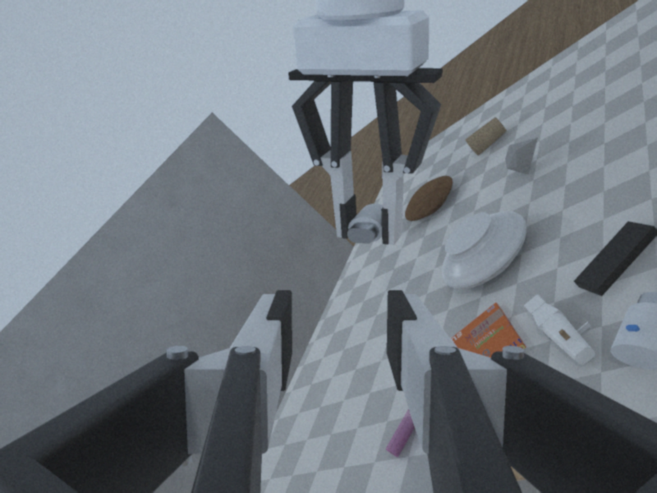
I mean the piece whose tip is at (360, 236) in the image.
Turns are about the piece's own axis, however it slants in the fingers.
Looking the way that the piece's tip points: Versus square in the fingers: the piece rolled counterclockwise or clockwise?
clockwise
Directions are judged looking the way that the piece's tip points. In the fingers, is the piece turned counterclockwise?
no
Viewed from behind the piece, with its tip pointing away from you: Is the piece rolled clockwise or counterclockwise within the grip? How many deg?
5.3° clockwise
